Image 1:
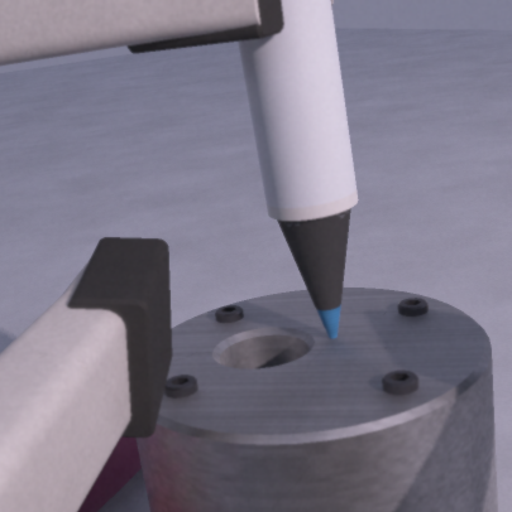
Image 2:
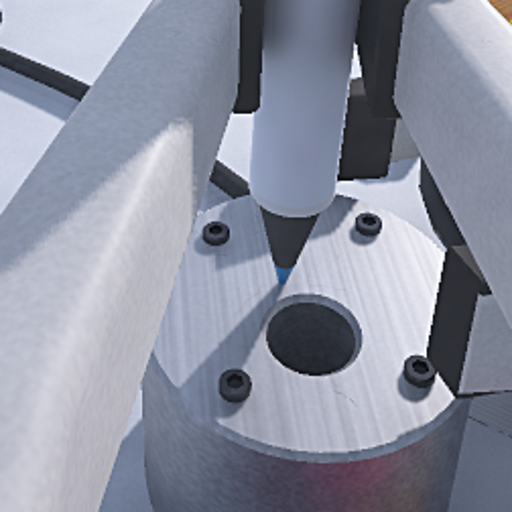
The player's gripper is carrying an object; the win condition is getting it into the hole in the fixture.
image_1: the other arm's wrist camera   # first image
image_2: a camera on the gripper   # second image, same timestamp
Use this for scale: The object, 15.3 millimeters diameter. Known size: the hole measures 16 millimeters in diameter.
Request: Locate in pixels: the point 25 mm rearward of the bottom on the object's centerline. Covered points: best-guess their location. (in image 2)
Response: (292, 182)
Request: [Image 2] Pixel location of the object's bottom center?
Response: (282, 281)
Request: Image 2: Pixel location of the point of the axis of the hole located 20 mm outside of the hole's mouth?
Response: (318, 248)
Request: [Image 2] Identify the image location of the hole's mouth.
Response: (311, 333)
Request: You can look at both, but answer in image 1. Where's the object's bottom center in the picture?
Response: (333, 336)
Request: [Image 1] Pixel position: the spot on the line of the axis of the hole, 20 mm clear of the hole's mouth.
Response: (248, 239)
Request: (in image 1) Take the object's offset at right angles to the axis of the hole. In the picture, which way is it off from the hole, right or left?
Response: right
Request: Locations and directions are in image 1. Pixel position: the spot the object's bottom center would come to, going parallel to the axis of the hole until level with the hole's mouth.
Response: (333, 337)
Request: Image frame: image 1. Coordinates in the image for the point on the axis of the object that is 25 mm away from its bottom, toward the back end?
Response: (312, 201)
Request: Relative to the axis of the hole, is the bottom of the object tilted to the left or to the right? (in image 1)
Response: right
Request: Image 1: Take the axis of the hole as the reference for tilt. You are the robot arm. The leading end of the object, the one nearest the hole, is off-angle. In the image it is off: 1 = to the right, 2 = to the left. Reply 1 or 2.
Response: 1
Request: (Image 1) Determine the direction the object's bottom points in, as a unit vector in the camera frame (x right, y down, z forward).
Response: [0.17, 0.92, 0.35]
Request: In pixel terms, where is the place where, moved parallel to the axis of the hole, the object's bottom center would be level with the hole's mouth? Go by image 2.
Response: (282, 282)
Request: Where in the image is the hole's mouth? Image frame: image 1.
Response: (263, 347)
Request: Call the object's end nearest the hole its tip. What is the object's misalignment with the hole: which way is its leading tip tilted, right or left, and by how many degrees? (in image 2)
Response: Left, 2 degrees
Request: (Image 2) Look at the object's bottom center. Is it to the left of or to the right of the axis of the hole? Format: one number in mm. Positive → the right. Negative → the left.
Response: -6
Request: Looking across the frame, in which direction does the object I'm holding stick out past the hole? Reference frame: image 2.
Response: To the left.
